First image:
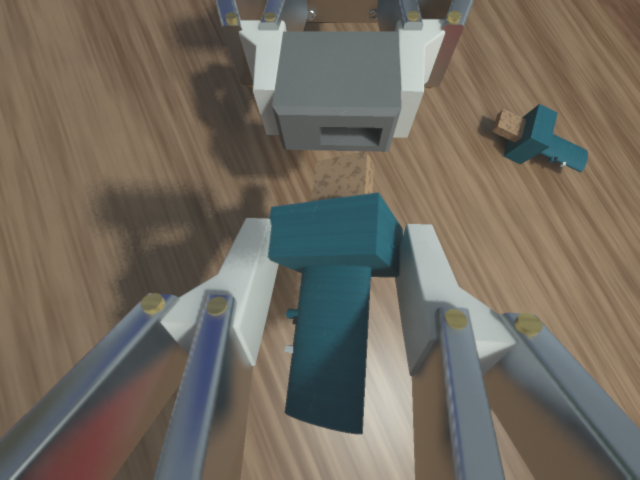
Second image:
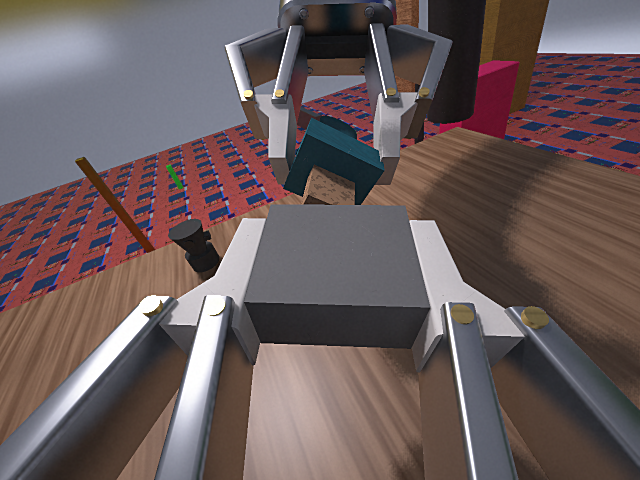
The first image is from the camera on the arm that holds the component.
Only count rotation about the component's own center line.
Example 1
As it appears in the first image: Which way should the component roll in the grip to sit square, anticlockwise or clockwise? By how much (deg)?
Clockwise, 26°
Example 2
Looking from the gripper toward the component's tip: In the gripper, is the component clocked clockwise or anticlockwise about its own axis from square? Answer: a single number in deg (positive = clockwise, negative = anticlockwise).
-26
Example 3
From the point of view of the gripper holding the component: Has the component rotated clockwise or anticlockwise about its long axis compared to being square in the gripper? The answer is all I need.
Anticlockwise
